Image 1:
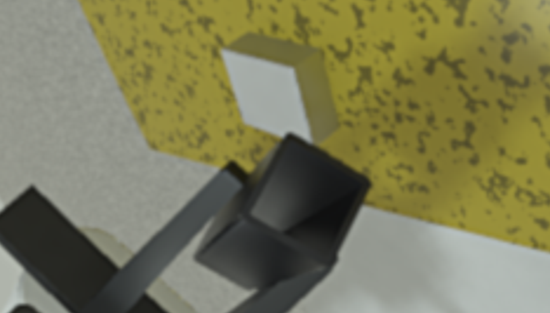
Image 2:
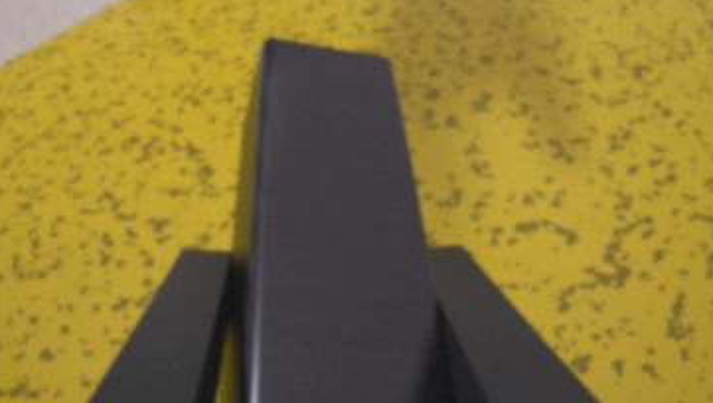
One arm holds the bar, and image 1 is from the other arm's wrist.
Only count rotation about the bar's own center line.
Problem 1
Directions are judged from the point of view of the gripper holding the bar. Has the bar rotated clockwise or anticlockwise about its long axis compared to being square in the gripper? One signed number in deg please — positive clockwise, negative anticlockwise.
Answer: 13
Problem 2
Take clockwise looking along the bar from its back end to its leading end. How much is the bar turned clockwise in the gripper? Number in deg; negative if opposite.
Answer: 13
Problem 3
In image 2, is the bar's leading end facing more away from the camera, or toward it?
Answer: Away
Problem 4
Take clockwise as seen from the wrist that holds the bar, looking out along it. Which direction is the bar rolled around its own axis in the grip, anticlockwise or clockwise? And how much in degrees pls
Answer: Clockwise, 13 degrees
